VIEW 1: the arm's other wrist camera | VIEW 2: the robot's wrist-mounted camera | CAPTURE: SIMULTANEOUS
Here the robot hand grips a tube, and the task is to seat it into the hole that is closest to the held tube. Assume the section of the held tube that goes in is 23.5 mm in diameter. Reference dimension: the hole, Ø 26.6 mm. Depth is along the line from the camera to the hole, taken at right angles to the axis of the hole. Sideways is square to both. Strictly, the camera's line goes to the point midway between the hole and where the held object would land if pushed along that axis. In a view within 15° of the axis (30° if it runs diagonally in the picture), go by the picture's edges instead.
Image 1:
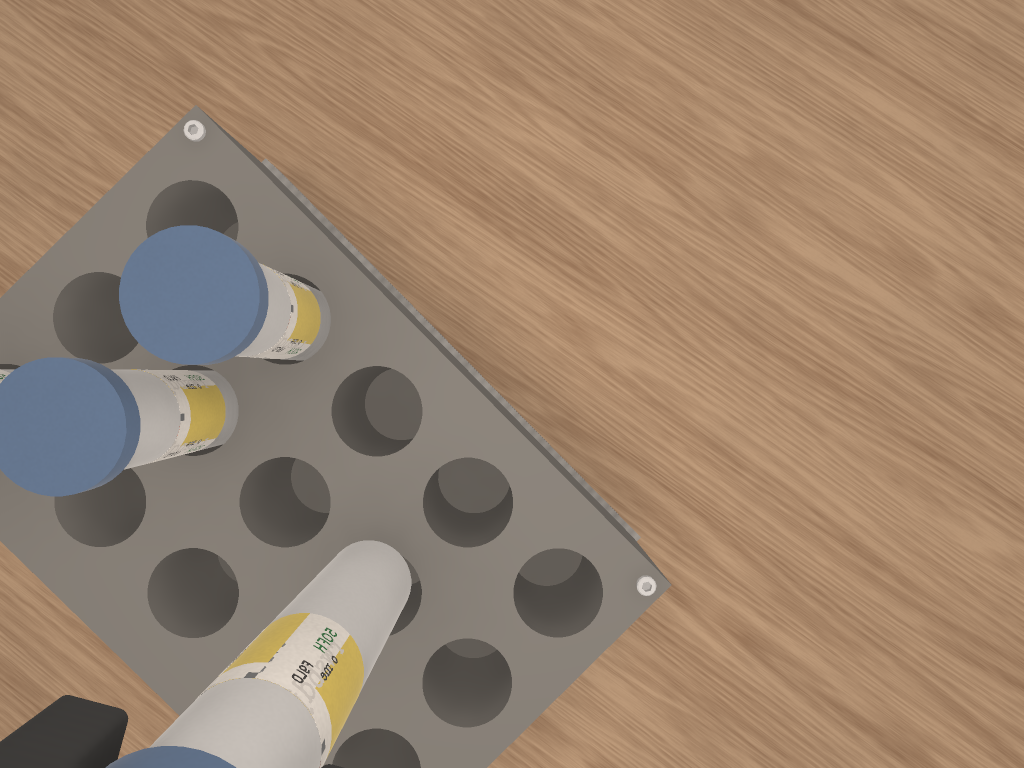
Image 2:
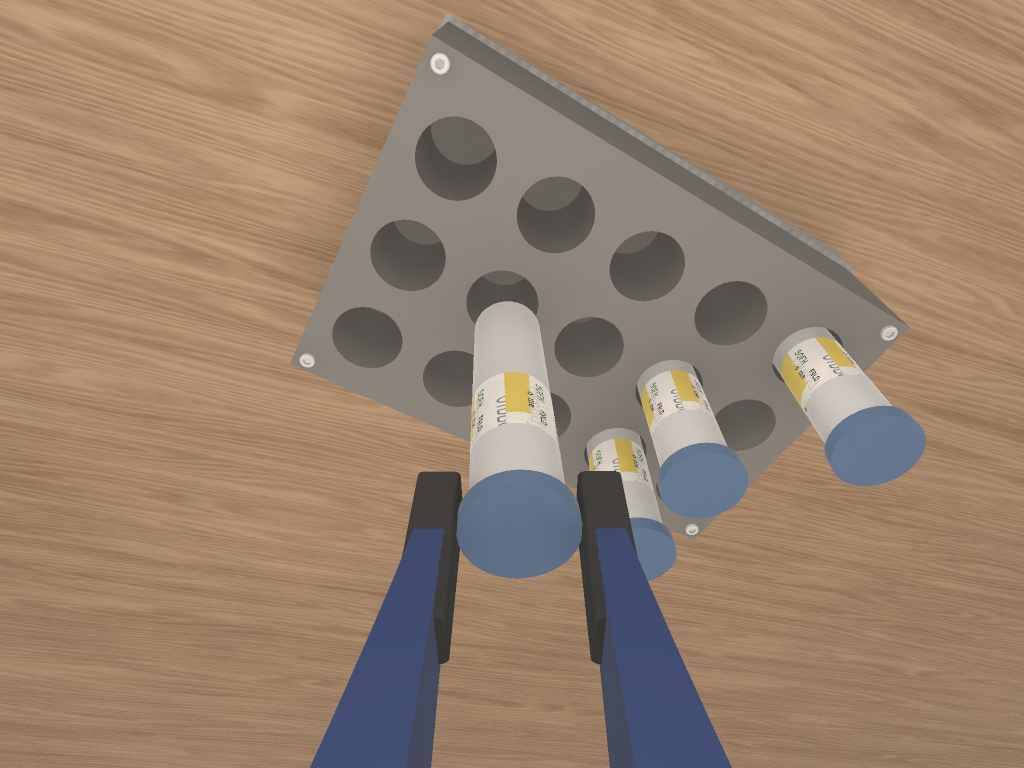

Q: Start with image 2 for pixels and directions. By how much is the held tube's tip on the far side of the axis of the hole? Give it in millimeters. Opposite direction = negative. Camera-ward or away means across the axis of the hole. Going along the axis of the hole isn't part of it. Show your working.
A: Image 2: tip at (507, 330), hole at (502, 304)
Image 1: tip at (370, 580), hole at (376, 593)
Let g be the gap along the axis, d the offset away from image 2's camera, and s the offset to the right in image 2
s ≈ 2.1 mm
In image 2 it looks 9.3 mm out along the axis: 0.44 g + 0.9 d - 0.01 s = 9.3
In image 1 it looks -2.1 mm out along the axis: 0.37 g - 0.91 d + 0.18 s = -2.1
Solving: g = 8.5 mm, d = 6.2 mm
Answer: 6.2
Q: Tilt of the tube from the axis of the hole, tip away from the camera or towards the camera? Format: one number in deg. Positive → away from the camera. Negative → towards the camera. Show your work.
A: If it were straight, the tube would be seen about 28° from end-on
It's seen about 26° from end-on
Its tail end leans 28 - 26 = 2° towards the camera, so its tip points away from the camera
Answer: 2
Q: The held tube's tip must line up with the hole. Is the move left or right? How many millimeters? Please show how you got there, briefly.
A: Tip at (507, 330), hole at (502, 304)
Gap along the axis ≈ 8.5 mm
Pushed straight in, it lands at (507, 319)
Its miss has a component of 5.6 px right
Scale that way ≈ 2.7 px/mm
Offset = 5.6 / 2.7 = 2.1 mm
Answer: Left, 2.1 mm
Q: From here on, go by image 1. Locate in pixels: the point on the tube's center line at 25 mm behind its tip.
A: (344, 616)
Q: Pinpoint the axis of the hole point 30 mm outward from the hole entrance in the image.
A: (353, 634)
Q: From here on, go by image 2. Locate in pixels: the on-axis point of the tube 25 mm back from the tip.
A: (509, 363)
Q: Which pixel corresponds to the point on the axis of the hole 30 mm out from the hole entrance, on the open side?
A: (500, 344)
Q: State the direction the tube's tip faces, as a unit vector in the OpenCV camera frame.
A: [-0.03, -0.51, 0.86]
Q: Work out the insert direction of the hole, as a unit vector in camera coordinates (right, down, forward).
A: [0.01, -0.55, 0.84]
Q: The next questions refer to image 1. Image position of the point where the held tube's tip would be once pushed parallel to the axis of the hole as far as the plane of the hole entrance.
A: (376, 571)
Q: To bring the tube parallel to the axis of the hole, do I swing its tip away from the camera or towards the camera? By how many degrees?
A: Away, 3°
